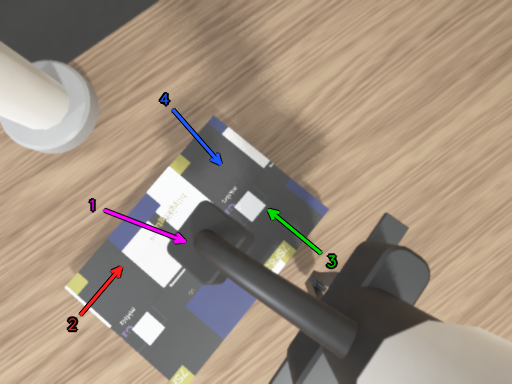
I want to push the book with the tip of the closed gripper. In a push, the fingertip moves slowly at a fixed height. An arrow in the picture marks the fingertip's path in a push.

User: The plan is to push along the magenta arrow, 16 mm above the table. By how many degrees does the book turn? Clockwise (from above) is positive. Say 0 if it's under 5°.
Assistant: 0
